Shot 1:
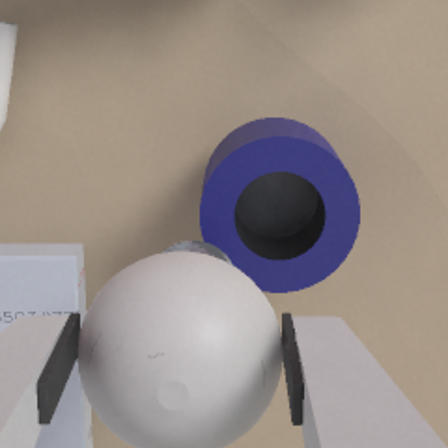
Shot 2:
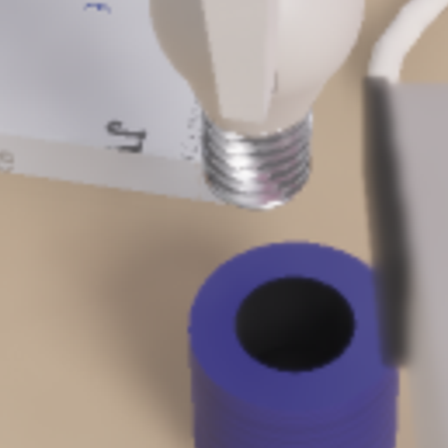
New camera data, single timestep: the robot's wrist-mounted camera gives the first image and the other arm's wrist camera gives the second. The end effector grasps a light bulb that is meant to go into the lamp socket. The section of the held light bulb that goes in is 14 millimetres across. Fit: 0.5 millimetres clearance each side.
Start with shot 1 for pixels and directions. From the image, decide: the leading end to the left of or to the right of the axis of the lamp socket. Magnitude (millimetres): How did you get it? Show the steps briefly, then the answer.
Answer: Leading end at [193, 281], lamp socket at [279, 216]
Gap along the axis ≈ 11.4 mm
Pushed straight in, it lands at [196, 260]
Its miss has a component of 84.9 px to the left
Scale that way ≈ 6.07 px/mm
Offset = 84.9 / 6.07 = 14.0 mm
Answer: 14.0 mm left

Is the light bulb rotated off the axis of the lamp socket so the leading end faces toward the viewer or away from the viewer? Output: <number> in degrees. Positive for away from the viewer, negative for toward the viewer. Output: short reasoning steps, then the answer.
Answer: Leading end at [193, 281]
30 mm back along its center line: [180, 354]
If it were straight, that would be at [184, 356]
The difference has a component of 2.4 px toward the viewer
At about 7.57 px/mm, that's 2.4 / 7.57 = 0.3 mm
Its tail end leans asin(0.3 / 30) = 1° that way, so its leading end points away from the viewer
Answer: 1

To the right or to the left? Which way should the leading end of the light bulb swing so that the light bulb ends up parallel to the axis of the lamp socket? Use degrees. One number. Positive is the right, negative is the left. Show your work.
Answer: Leading end at [193, 281]
30 mm back along its center line: [180, 354]
If it were straight, that would be at [184, 356]
The difference has a component of 3.2 px to the left
At about 8.13 px/mm, that's 3.2 / 8.13 = 0.4 mm
Its tail end leans asin(0.4 / 30) = 1° that way, so its leading end points to the right
Answer: -1

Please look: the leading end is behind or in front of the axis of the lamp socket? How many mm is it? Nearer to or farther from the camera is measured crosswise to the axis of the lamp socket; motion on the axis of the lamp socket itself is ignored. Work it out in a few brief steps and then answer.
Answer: Shot 1: leading end at [193, 281], lamp socket at [279, 216]
Shot 2: leading end at [256, 171], lamp socket at [294, 323]
Let g be the gap along the axis, d the offset away from shot 1's camera, and s the offset to the right in shot 1
s ≈ -14.0 mm
In shot 1 it looks 7.0 mm out along the axis: 0.24 g + 0.95 d + 0.18 s = 7.0
In shot 2 it looks 18.8 mm out along the axis: 0.62 g + 0.13 d - 0.77 s = 18.8
Solving: g = 11.4 mm, d = 7.1 mm
Answer: 7.1 mm behind

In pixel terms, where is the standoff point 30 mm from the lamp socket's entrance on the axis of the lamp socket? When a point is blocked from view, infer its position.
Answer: [291, 270]

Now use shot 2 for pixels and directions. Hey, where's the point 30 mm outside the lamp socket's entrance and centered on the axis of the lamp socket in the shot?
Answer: [294, 160]

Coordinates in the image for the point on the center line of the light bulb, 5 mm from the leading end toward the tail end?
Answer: [256, 143]

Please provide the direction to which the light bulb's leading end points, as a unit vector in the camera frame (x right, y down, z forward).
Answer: [-0.01, 0.74, 0.67]

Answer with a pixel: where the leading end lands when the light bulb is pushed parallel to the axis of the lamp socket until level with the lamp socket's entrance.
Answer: [257, 230]
